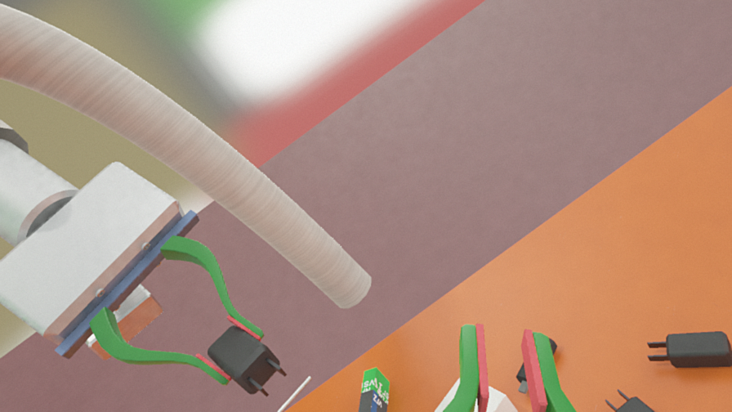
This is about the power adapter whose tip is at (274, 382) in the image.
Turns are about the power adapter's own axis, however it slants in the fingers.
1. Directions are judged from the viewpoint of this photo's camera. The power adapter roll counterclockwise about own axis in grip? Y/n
No
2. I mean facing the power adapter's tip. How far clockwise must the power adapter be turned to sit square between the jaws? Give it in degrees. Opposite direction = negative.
-5.5
